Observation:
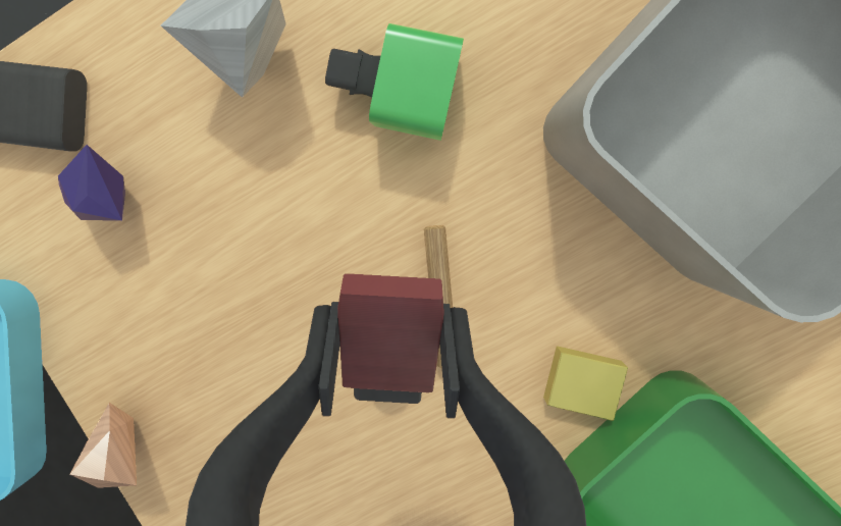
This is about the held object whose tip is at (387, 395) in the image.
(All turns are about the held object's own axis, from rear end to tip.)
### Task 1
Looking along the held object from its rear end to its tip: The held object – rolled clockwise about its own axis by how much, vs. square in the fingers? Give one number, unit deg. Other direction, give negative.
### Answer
+2.3

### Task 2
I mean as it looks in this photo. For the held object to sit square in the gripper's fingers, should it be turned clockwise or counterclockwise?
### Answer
Counterclockwise

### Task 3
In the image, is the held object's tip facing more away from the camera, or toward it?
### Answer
Away

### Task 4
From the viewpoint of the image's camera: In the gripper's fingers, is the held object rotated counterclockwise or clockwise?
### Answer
Clockwise
